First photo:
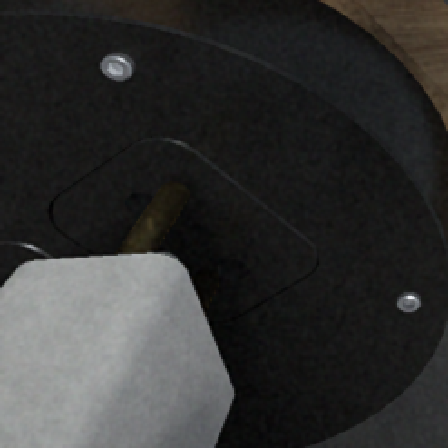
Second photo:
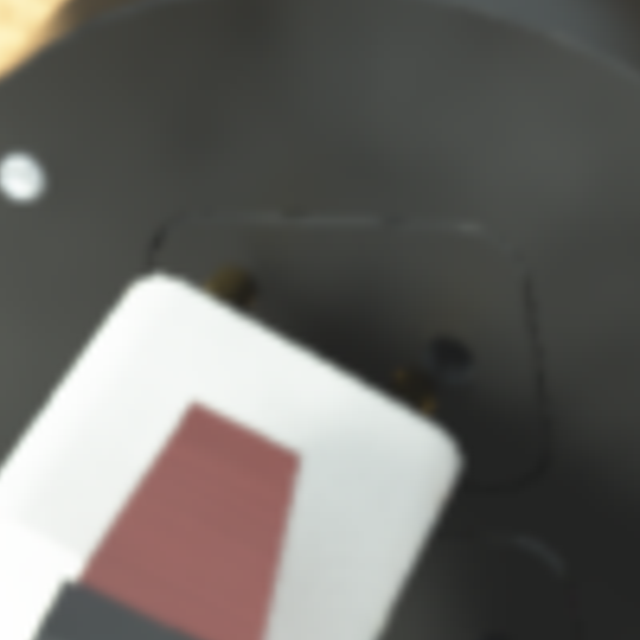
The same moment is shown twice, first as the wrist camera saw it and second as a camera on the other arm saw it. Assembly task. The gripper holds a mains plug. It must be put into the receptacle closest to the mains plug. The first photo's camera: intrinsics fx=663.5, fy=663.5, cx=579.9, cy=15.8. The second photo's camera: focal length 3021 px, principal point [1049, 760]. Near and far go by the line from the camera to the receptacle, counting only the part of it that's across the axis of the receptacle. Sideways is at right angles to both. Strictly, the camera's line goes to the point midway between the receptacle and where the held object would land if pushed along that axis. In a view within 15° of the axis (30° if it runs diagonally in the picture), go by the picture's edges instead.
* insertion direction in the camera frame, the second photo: [0.11, -0.61, 0.79]
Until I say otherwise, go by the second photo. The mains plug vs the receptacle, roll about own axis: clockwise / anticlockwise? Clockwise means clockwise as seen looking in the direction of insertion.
clockwise
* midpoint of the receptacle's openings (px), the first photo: [189, 238]
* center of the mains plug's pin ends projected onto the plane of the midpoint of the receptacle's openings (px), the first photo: [199, 224]
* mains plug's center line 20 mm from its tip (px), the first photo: [129, 345]
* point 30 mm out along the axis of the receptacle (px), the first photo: [86, 416]
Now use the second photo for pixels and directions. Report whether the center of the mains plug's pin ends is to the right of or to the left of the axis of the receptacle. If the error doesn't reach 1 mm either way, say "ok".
left
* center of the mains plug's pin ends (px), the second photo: [327, 334]
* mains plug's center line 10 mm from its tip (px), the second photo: [295, 387]
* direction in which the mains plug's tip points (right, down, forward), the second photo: [0.11, -0.61, 0.79]
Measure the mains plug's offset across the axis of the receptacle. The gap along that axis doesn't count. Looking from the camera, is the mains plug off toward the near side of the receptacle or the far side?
Near side
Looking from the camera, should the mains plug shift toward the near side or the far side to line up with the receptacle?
Far side
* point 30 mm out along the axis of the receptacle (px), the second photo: [256, 525]
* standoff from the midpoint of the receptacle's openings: 2.4 mm
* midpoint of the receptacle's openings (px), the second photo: [353, 355]
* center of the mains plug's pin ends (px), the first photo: [193, 235]
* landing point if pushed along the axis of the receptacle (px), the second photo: [334, 321]
